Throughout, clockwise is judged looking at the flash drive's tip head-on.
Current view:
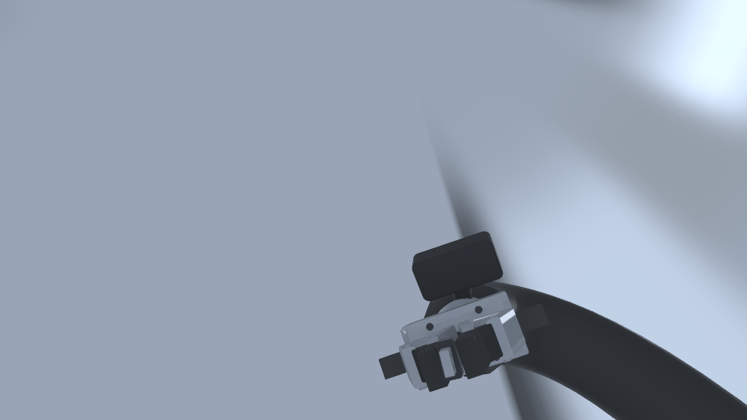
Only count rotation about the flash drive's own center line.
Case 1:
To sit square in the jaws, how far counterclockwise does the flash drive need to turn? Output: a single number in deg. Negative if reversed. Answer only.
6
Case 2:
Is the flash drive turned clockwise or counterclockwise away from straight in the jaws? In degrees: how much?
clockwise, 6°
